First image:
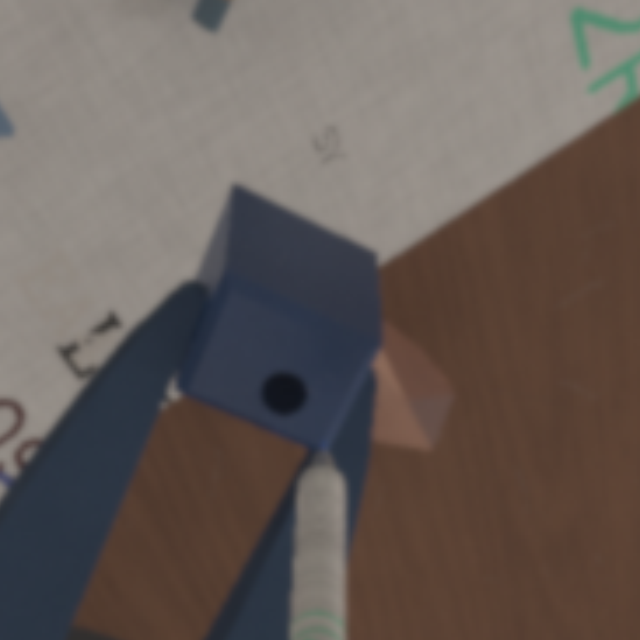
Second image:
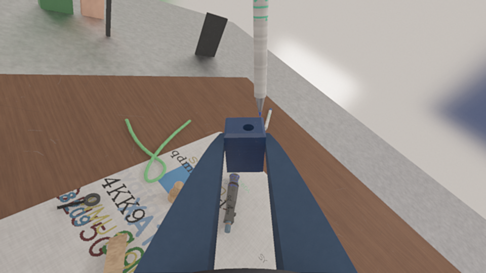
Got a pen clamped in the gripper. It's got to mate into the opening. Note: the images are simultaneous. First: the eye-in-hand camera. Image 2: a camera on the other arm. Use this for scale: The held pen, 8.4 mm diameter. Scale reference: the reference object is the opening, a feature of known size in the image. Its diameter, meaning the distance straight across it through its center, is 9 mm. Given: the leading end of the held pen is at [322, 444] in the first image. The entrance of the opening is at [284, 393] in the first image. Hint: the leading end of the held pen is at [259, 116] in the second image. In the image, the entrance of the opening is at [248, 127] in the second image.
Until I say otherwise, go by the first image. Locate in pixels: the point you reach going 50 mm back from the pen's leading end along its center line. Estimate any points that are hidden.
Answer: [318, 584]

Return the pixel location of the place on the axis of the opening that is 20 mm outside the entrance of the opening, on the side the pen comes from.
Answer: [282, 446]

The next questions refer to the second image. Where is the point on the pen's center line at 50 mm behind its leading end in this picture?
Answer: [260, 45]

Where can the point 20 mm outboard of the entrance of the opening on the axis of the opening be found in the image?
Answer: [248, 105]

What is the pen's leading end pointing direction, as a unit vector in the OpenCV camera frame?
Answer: [0.05, 0.78, 0.62]

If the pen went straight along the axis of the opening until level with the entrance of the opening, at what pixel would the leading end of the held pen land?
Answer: [259, 127]

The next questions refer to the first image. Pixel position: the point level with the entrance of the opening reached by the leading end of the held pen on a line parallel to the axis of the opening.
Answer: [322, 415]

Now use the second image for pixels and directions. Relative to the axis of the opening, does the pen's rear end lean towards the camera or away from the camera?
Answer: Away

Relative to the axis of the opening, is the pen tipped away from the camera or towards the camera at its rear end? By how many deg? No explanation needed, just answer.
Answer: Away, 2°

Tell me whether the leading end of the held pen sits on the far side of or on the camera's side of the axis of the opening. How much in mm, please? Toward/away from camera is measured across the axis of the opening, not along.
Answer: Camera's side, 0.2 mm

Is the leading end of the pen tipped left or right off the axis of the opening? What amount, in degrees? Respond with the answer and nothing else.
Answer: Right, 2°
